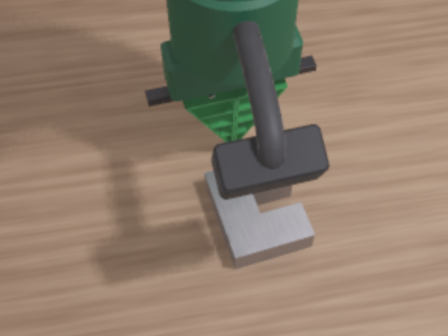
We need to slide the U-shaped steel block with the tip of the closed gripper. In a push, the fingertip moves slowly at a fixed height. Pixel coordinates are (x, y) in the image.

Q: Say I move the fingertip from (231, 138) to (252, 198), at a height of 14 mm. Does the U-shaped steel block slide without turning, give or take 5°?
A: Yes
